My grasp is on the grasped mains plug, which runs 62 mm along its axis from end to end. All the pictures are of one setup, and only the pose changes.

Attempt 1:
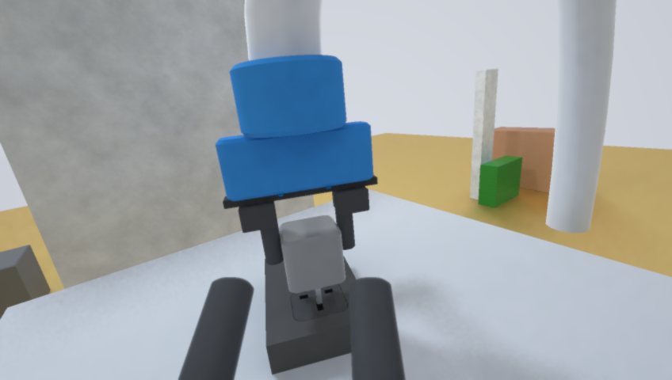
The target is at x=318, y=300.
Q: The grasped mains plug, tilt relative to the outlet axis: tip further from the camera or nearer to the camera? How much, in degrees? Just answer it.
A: 0.0°
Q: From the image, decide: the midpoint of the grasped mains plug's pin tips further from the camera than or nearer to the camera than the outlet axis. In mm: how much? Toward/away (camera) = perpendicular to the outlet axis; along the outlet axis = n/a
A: 0 mm

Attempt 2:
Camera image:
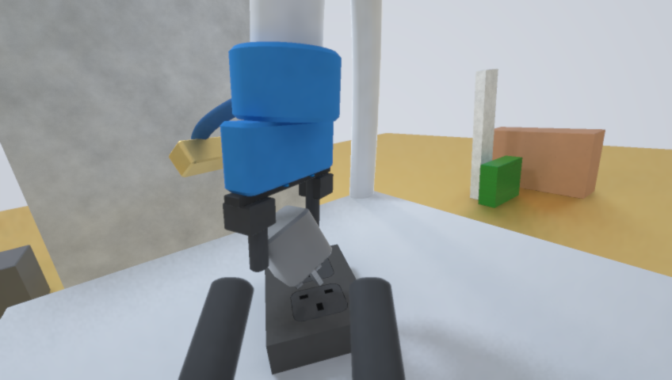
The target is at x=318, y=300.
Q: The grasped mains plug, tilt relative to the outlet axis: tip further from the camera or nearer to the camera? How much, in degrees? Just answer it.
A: further, 1.5°
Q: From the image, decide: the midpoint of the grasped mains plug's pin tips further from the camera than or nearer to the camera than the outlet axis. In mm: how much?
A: further, 5 mm

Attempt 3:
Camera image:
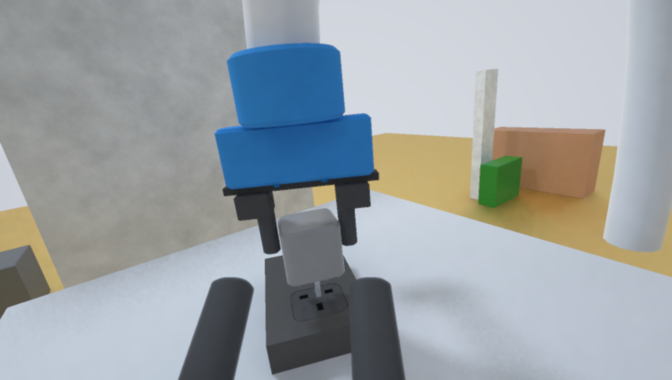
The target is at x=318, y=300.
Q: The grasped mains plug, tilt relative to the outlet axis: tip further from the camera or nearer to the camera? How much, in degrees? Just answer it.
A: nearer, 0.1°
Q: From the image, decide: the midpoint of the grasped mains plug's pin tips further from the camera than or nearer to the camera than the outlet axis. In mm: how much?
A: 0 mm

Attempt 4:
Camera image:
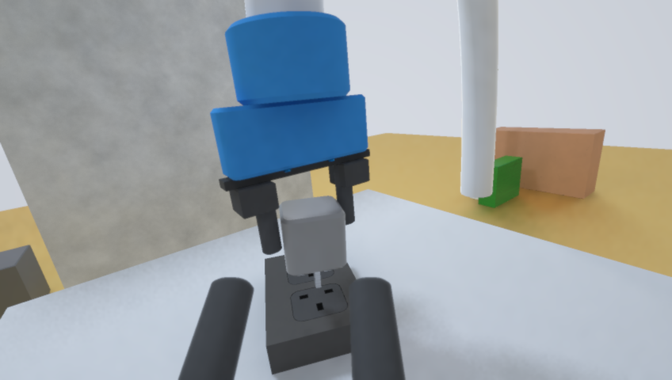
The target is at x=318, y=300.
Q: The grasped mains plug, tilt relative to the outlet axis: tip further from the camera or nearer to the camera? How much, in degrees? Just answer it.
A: further, 2.2°
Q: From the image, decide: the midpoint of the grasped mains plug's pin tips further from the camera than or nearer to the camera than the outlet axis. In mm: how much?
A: nearer, 6 mm

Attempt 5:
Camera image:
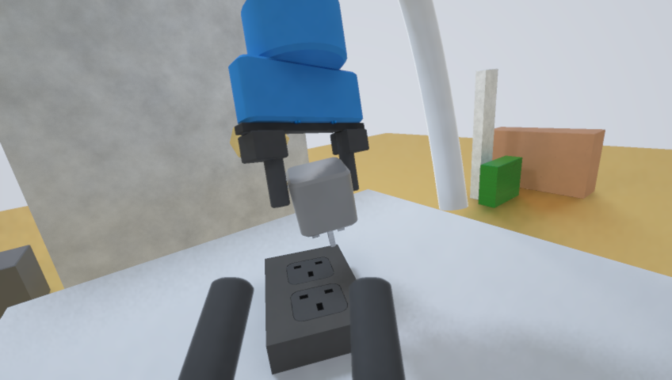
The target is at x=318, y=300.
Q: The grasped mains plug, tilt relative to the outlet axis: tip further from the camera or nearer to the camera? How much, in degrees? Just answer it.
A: further, 6.9°
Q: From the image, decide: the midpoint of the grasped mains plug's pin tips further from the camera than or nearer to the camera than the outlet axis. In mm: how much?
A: further, 10 mm
